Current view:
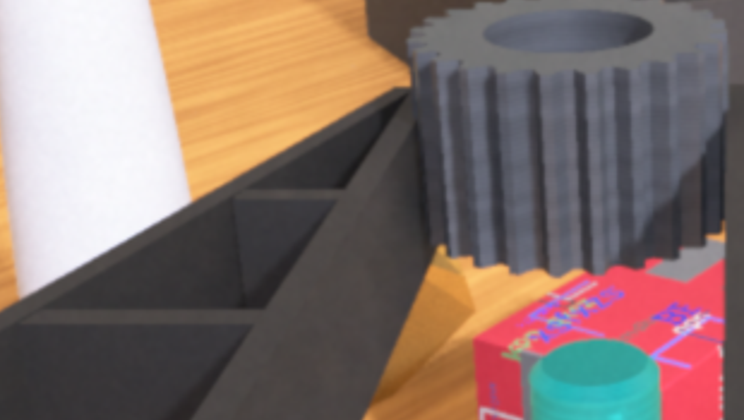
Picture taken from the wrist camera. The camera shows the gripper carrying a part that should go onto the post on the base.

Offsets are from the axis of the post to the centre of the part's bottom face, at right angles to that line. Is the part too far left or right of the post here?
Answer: left
